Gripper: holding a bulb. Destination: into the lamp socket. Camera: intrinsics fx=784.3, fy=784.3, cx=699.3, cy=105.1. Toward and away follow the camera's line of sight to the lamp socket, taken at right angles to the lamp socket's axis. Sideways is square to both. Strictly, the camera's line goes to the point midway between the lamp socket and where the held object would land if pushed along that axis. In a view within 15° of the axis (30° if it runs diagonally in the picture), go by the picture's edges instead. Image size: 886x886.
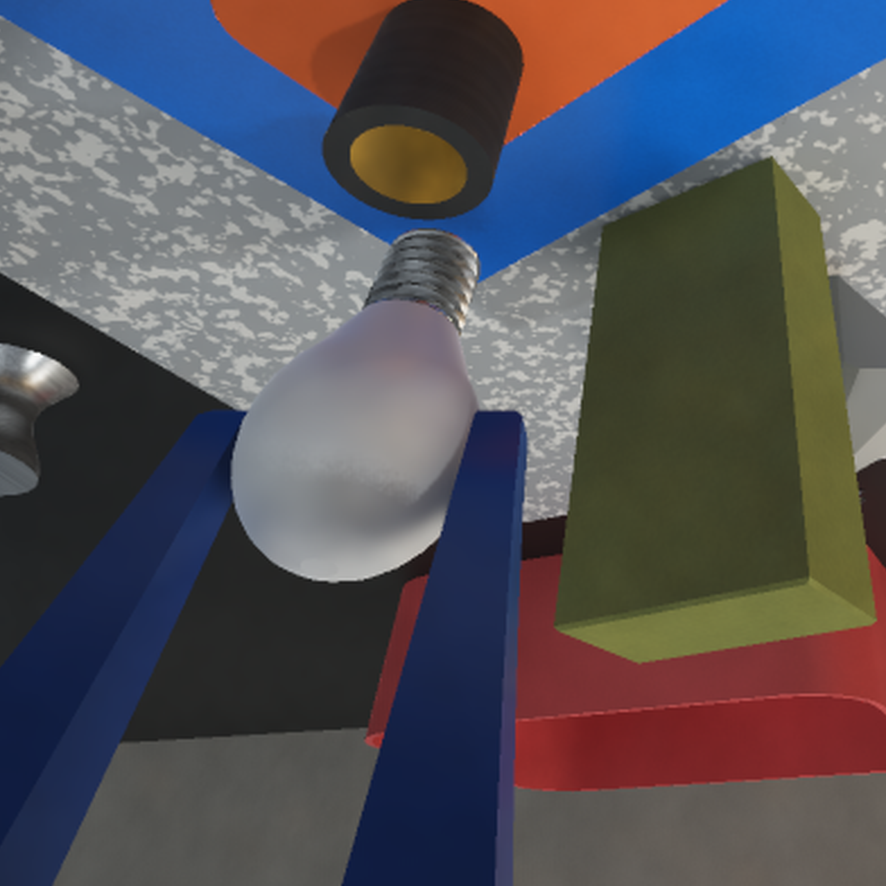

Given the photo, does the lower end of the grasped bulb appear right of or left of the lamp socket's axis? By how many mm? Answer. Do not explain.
Right, 7.6 mm
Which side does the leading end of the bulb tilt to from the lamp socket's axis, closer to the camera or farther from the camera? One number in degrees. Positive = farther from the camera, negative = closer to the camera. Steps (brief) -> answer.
Leading end at (435, 259)
30 mm back along its center line: (365, 444)
If it were straight, that would be at (373, 460)
The difference has a component of 12.6 px closer to the camera
At about 3.61 px/mm, that's 12.6 / 3.61 = 3.5 mm
Its rear end leans asin(3.5 / 30) = 7° that way, so its leading end points farther from the camera
Final answer: 7
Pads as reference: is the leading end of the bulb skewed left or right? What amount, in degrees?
0°
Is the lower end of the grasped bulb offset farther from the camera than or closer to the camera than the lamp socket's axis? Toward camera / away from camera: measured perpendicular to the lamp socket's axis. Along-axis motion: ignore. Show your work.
Leading end at (435, 259), lamp socket at (409, 166)
Gap along the axis ≈ 2.3 mm
Pushed straight in, it lands at (439, 246)
Its miss has a component of 69.5 px farther from the camera
Scale that way ≈ 4.33 px/mm
Offset = 69.5 / 4.33 = 16.1 mm
Final answer: Farther
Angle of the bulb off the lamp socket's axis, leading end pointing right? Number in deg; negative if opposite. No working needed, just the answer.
3
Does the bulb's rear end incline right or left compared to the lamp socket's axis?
Left
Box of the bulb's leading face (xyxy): [389, 226, 480, 289]
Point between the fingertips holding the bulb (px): (368, 420)
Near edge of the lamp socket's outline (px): (420, 129)
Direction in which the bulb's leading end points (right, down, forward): [0.00, -0.57, 0.82]
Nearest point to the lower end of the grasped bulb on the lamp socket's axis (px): (404, 178)
